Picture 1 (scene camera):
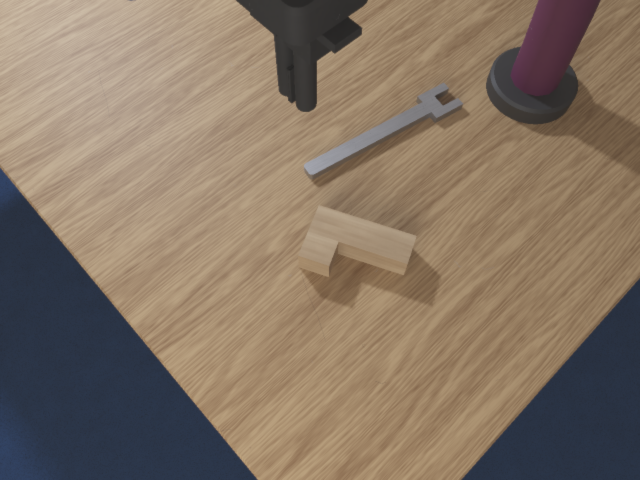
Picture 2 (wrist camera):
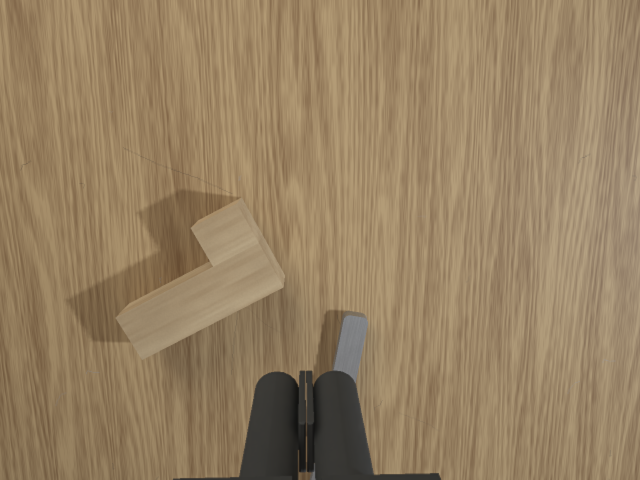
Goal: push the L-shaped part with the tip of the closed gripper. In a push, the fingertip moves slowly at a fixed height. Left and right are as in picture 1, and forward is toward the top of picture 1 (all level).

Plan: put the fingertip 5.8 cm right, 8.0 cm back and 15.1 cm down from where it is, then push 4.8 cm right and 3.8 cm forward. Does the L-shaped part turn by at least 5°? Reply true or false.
true
